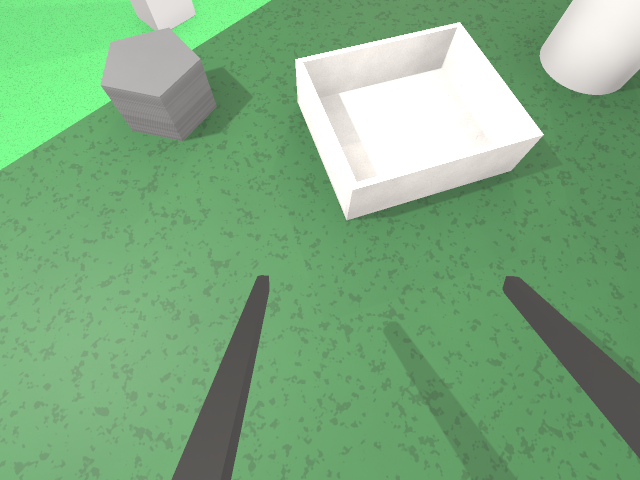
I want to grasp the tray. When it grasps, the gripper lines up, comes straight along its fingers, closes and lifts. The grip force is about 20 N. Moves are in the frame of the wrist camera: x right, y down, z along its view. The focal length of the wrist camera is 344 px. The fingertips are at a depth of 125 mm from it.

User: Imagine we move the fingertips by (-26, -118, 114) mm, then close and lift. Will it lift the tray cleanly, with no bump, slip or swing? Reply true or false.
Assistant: true

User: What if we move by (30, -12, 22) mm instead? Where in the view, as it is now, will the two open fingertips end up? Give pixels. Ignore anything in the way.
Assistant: (347, 247) and (546, 248)

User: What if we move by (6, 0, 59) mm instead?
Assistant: (297, 267) and (457, 268)

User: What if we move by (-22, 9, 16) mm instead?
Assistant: (221, 299) and (430, 299)

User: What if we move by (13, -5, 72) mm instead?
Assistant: (311, 257) and (460, 257)
